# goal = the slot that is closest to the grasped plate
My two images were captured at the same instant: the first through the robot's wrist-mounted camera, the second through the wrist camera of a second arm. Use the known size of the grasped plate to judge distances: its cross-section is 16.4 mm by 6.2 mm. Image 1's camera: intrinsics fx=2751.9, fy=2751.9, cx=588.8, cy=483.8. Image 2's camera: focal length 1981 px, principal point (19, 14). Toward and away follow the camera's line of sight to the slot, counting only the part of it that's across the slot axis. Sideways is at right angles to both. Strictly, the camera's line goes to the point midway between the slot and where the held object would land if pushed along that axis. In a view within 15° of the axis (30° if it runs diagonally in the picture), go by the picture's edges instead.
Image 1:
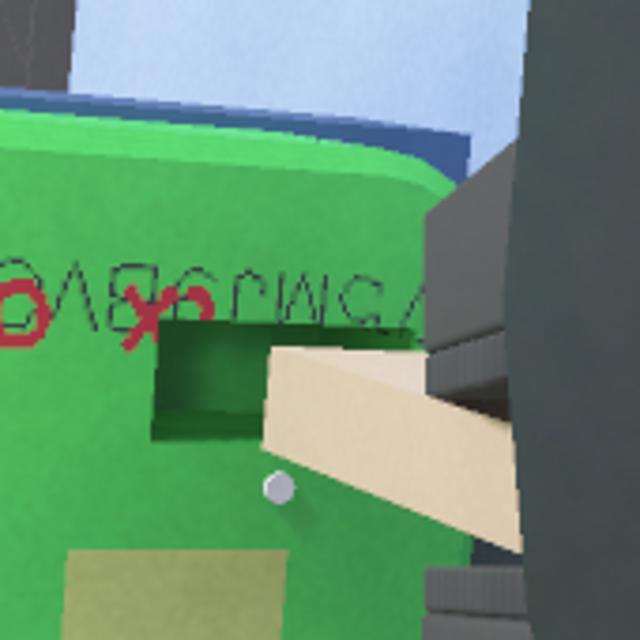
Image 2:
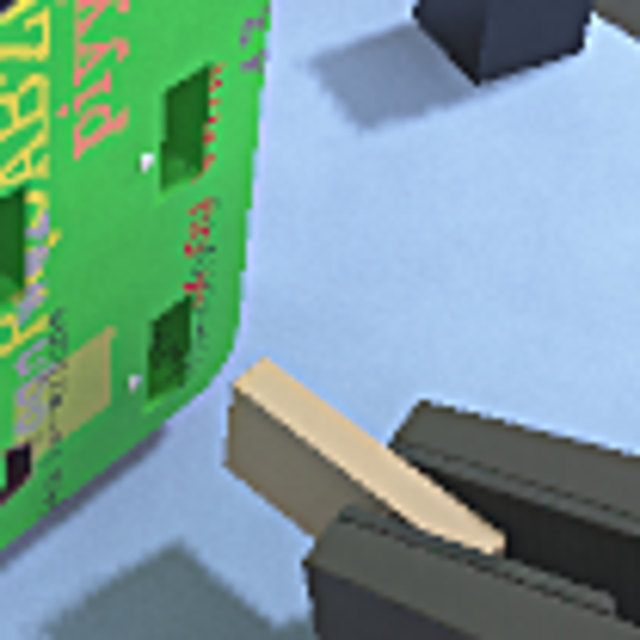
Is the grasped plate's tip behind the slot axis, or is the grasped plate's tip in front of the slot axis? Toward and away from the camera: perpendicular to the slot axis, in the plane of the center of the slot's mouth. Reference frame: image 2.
behind
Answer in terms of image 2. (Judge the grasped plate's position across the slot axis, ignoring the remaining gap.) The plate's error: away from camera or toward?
Away from the camera.
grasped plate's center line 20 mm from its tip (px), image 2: (365, 507)
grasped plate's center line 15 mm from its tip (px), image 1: (505, 441)
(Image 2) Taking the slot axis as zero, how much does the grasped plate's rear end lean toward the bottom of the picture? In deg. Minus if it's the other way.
0
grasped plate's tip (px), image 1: (388, 401)
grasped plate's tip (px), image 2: (242, 411)
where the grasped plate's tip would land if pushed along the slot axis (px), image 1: (305, 373)
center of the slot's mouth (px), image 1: (286, 384)
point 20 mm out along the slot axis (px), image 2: (285, 444)
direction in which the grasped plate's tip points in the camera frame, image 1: [-0.50, -0.17, 0.85]
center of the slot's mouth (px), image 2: (169, 353)
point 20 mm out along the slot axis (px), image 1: (426, 433)
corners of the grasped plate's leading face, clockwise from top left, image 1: (269, 345), (510, 356), (501, 454), (260, 448)
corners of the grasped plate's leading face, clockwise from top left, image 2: (231, 382), (264, 355), (254, 439), (221, 465)
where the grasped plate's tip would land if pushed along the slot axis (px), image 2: (173, 356)
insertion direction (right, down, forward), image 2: [-0.68, -0.47, 0.57]
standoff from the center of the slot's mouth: 12 mm
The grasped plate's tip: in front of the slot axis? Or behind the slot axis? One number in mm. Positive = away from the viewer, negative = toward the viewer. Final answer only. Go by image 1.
+1
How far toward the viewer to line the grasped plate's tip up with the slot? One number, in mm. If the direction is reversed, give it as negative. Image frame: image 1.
+1
